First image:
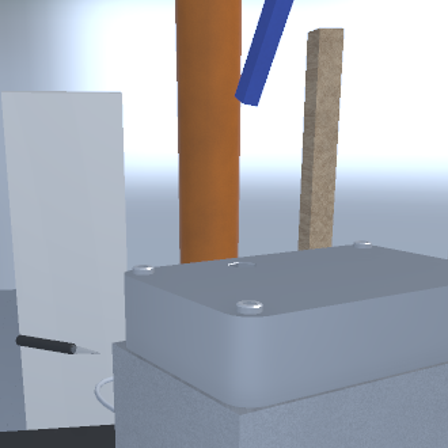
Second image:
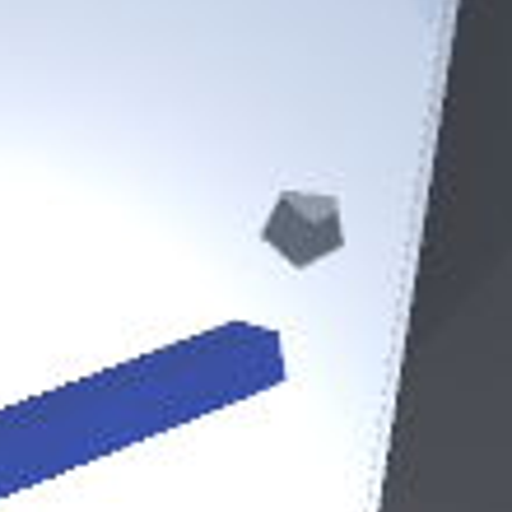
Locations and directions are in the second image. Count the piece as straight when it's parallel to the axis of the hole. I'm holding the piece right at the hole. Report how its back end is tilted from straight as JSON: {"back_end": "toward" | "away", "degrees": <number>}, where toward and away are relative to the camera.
{"back_end": "away", "degrees": 7}
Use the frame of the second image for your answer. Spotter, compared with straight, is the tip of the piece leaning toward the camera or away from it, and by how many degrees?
Toward the camera, 7°
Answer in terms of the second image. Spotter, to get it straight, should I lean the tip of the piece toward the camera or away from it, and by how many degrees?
Away from the camera, 7°
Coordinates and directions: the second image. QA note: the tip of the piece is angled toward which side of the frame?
Right
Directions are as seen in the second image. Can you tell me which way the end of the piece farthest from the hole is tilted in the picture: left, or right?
Left
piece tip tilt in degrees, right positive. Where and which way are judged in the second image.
27
